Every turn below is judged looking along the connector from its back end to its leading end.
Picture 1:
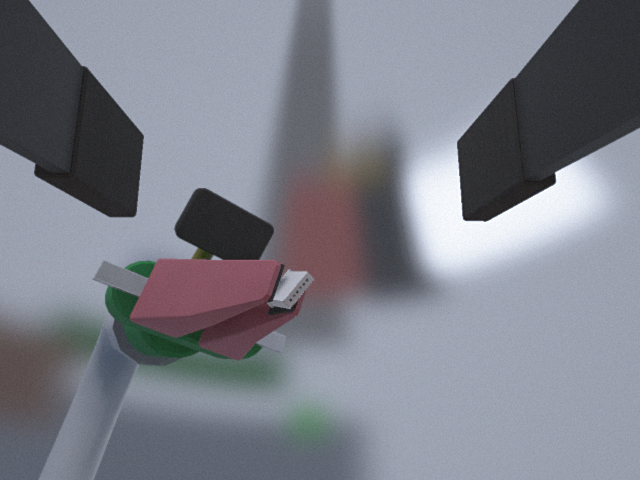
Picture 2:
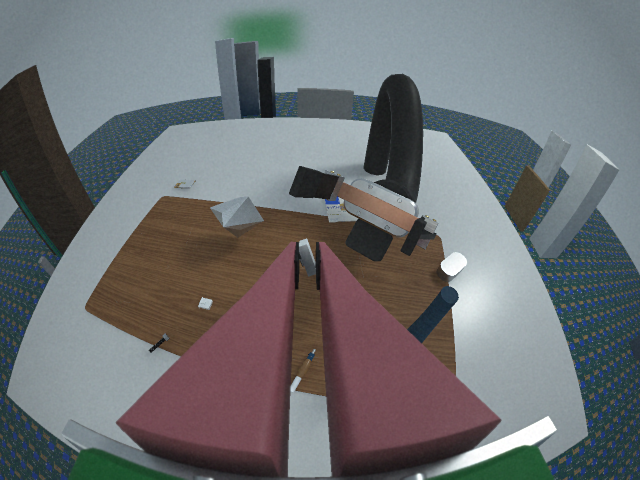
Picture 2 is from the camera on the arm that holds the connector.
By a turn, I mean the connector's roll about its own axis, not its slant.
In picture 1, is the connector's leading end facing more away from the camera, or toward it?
toward
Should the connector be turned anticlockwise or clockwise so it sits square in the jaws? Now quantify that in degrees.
clockwise, 19 degrees
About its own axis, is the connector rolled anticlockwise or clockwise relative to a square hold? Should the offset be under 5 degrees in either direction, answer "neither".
anticlockwise
